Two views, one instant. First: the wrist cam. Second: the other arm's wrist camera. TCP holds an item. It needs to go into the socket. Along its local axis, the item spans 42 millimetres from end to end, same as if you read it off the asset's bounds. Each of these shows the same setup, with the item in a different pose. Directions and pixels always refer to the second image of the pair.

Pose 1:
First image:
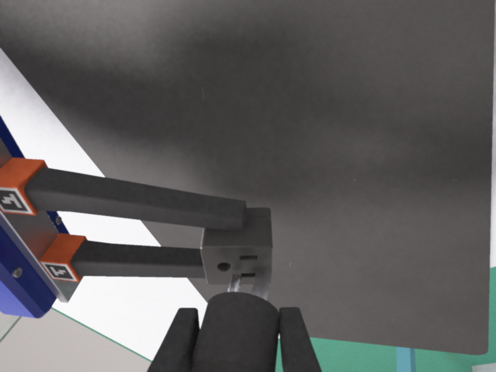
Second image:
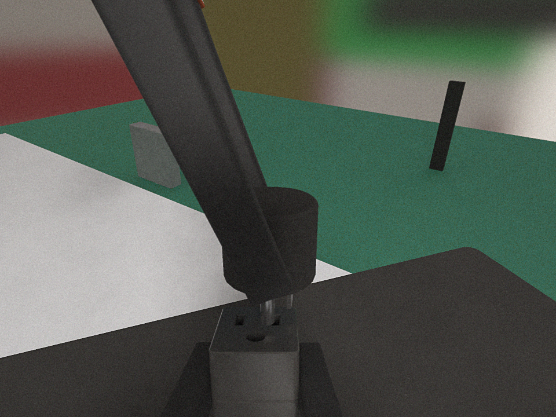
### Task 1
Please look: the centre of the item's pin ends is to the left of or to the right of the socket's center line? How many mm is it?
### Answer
4.8 mm right

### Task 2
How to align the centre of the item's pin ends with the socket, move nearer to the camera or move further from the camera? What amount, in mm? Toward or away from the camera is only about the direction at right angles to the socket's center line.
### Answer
4.9 mm nearer

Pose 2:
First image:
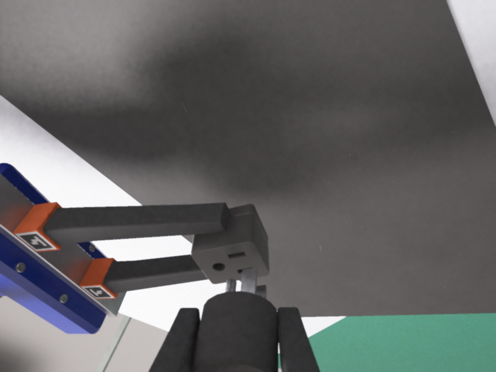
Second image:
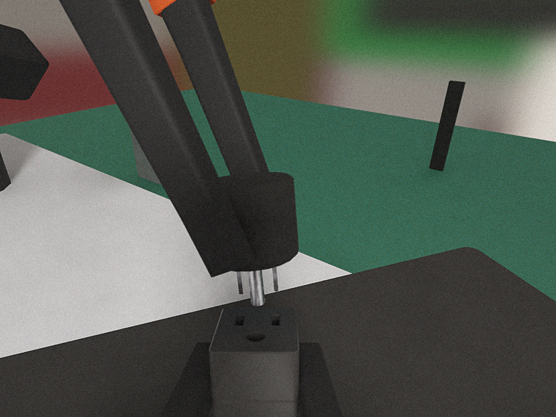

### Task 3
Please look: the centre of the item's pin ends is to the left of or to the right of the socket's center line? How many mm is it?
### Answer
0.9 mm right

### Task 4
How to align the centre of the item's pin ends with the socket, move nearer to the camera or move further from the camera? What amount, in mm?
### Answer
6.4 mm nearer

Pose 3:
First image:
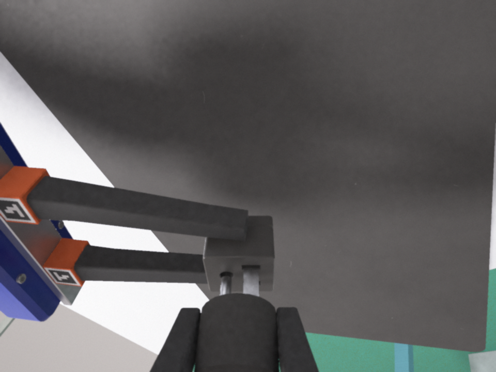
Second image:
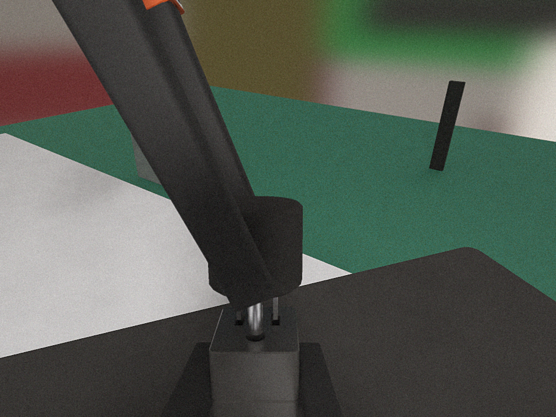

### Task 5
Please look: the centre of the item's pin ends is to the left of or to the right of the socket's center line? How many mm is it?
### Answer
0.0 mm

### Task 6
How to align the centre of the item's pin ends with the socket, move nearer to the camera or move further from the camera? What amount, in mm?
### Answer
0.0 mm
